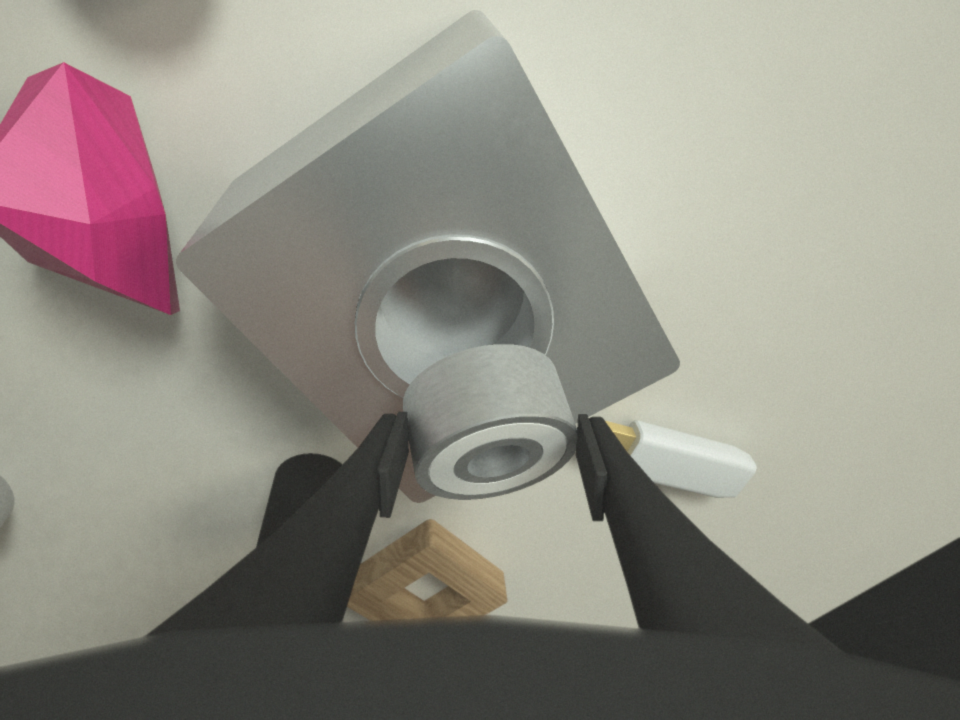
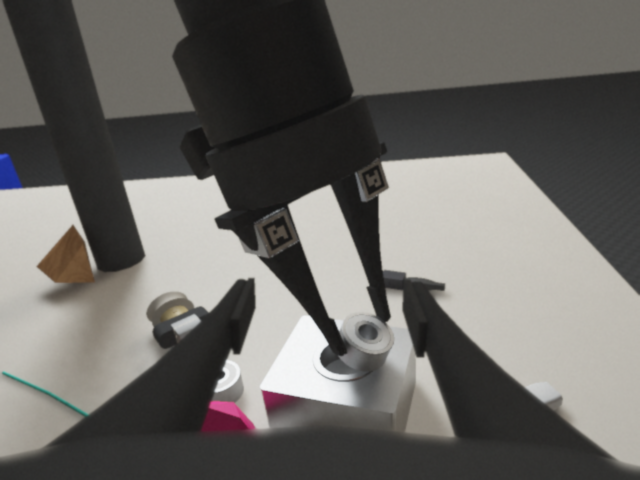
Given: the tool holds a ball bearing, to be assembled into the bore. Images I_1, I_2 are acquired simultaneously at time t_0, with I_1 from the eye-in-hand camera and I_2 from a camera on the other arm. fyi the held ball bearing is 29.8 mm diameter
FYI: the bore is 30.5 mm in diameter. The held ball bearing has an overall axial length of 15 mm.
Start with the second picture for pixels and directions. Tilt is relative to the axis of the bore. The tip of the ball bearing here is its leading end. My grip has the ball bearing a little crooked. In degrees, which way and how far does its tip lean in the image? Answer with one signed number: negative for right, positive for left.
19°

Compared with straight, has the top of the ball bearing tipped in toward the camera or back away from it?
It has tipped 11 degrees in toward the camera.

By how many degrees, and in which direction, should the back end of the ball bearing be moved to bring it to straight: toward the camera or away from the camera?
11°, away from the camera

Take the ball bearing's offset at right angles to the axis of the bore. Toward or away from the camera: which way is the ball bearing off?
Toward the camera

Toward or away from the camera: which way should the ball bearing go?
Away from the camera

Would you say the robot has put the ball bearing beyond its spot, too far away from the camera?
No

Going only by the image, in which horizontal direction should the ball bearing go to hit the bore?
Leftward
